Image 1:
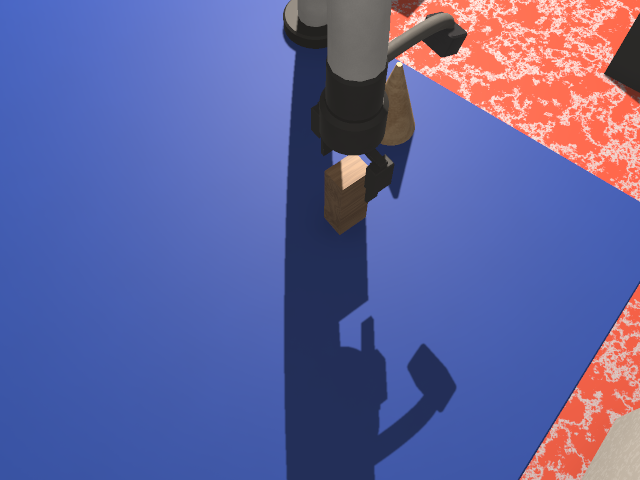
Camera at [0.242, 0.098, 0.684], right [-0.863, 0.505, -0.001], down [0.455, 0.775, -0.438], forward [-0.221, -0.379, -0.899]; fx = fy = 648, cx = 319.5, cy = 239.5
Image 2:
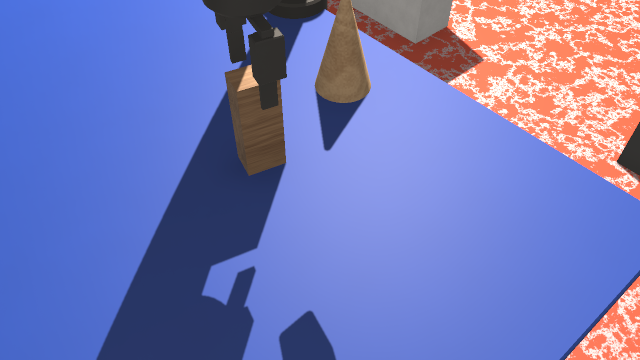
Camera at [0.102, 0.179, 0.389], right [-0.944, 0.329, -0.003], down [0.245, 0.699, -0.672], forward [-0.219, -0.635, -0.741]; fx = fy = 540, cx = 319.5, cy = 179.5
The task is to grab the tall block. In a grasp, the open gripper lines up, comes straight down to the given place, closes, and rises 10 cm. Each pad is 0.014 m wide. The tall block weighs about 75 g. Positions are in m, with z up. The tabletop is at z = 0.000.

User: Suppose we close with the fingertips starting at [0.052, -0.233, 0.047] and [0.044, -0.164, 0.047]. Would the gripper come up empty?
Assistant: No

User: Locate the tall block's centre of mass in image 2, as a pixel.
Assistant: [257, 120]
